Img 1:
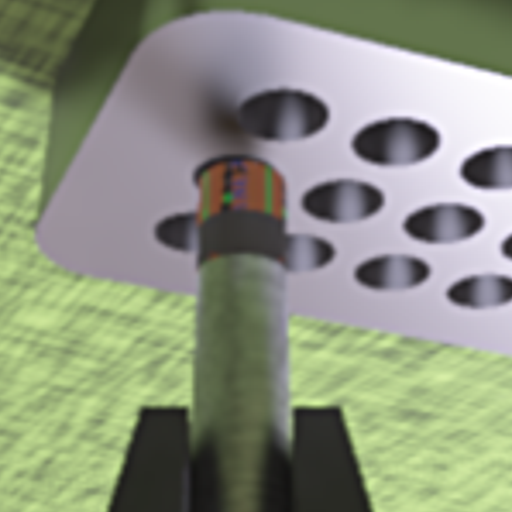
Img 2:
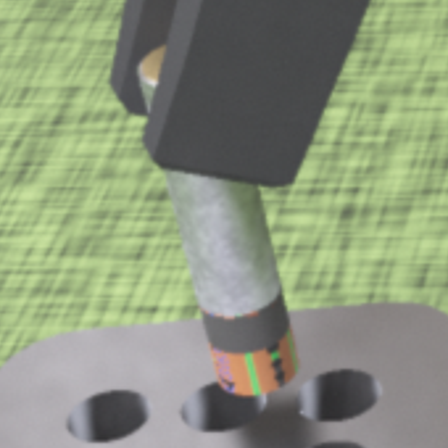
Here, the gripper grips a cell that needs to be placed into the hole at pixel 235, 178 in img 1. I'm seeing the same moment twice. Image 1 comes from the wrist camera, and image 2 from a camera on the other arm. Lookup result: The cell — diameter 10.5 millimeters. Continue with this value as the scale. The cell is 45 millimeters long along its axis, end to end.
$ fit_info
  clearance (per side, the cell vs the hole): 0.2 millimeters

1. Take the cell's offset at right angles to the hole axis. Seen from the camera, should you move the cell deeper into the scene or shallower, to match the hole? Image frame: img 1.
Deeper
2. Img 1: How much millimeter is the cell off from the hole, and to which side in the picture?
0.8 mm to the right
